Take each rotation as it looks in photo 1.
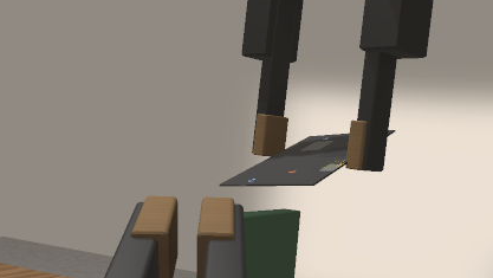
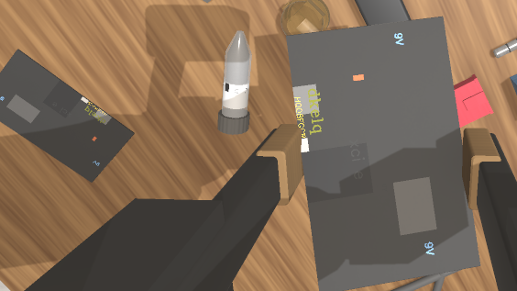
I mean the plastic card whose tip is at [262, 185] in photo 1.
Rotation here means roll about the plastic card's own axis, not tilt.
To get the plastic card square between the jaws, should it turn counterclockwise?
No
